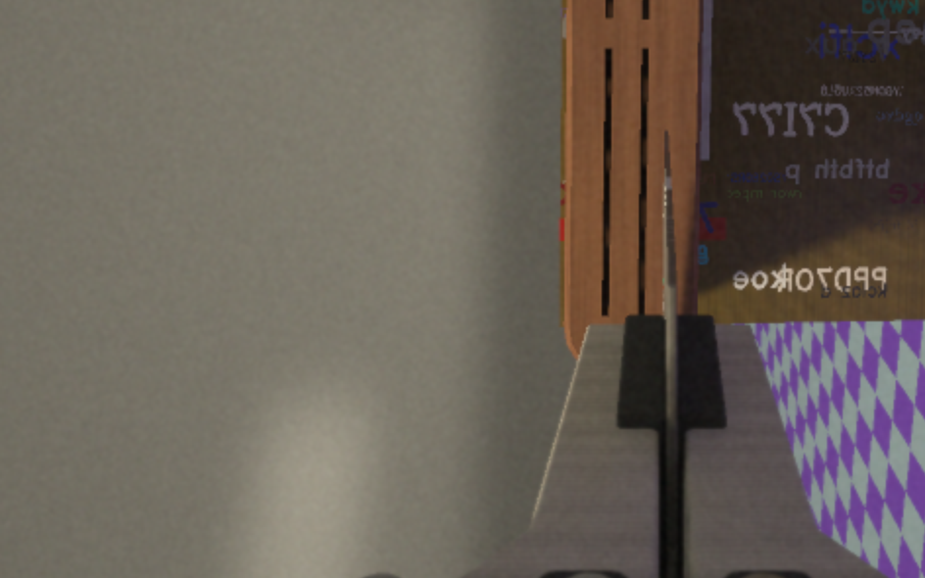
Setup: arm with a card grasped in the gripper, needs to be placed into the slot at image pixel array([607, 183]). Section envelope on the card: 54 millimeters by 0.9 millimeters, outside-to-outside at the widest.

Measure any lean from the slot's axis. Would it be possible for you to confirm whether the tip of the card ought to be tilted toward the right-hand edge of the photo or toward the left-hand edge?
It ought to be tilted toward the left-hand edge.

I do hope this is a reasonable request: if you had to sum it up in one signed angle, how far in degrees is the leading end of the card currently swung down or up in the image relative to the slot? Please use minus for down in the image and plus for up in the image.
+3.5°

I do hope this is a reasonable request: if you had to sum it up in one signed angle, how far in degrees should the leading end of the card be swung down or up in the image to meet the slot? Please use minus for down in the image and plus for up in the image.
-3.5°

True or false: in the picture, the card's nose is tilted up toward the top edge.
True

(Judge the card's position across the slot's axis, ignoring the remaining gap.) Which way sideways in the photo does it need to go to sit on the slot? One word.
left

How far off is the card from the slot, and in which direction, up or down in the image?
15.8 mm down

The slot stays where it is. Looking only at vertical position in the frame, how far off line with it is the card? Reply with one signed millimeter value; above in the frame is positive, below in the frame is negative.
-15.8 mm
